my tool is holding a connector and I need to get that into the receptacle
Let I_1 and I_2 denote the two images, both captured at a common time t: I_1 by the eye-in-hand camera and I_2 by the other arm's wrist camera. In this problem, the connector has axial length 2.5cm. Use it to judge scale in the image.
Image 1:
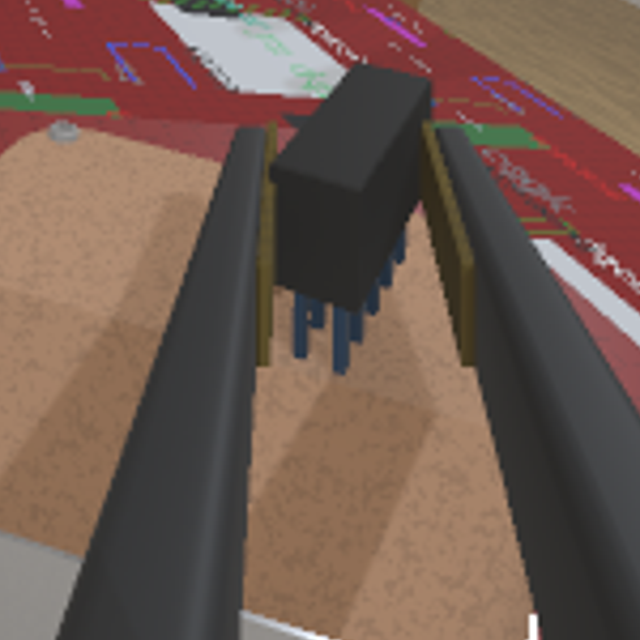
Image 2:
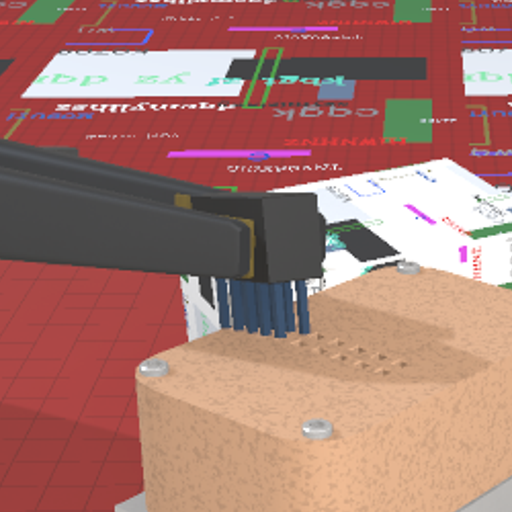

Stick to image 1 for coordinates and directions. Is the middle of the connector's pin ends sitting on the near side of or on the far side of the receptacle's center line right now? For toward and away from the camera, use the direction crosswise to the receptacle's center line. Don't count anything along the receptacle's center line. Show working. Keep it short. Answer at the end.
Image 1: leading end at (353, 303), receptacle at (303, 257)
Image 2: leading end at (264, 331), receptacle at (350, 353)
Let g be the gap along the axis, d the offset away from image 1's camera, and s the offset to the right in image 1
s ≈ 7.6 mm
In image 1 it looks -3.7 mm out along the axis: 0.9 g + 0.44 d - 0.01 s = -3.7
In image 2 it looks -15.9 mm across the axis (right is positive): 0.77 d - 0.63 s = -15.9
Solving: g = 3.0 mm, d = -14.4 mm
=> Near side

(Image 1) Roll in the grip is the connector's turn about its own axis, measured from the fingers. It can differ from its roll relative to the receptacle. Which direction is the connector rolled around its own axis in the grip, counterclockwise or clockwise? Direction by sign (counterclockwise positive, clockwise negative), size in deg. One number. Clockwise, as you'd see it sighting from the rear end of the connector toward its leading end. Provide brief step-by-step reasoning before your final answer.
Across its leading end, its midline runs from (329, 295) to (377, 312)
Square in the fingers, that would run from (327, 303) to (379, 304)
So it's rolled about 25° clockwise
=> -25

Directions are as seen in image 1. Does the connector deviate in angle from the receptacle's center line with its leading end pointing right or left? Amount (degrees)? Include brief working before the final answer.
Leading end at (353, 303)
20 mm back along its center line: (357, 156)
If it were straight, that would be at (382, 144)
The difference has a component of 23.0 px left
At about 8.06 px/mm, that's 23.0 / 8.06 = 2.9 mm
Its rear end leans asin(2.9 / 20) = 8° that way, so its leading end points right
=> 8° right

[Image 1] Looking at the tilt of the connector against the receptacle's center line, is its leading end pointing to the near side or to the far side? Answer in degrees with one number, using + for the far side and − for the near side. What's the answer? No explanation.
+12

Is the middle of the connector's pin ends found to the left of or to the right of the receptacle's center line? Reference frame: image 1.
Right

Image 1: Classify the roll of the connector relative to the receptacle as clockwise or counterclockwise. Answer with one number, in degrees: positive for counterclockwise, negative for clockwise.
-16
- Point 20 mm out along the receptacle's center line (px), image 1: (329, 115)
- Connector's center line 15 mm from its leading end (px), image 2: (257, 250)
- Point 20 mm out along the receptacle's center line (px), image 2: (349, 251)
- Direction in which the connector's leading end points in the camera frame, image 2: [0.04, 0.97, 0.25]
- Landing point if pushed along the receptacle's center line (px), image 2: (264, 345)
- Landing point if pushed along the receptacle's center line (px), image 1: (348, 327)
